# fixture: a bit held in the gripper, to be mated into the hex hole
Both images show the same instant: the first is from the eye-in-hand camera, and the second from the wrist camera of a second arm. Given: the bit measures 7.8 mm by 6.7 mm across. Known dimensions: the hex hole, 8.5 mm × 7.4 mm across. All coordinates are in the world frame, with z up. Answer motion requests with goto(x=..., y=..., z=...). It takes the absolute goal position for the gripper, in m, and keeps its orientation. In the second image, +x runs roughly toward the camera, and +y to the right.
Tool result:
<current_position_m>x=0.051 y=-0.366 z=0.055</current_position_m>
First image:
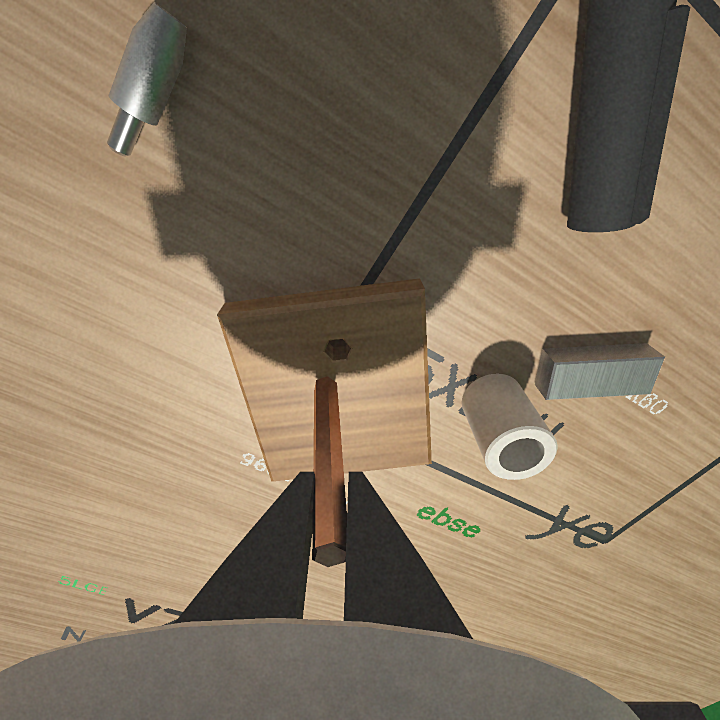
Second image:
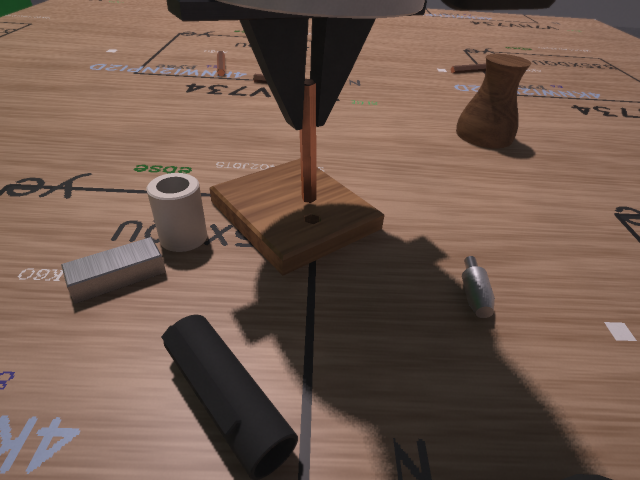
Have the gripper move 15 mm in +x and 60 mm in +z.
goto(x=0.066, y=-0.366, z=0.115)
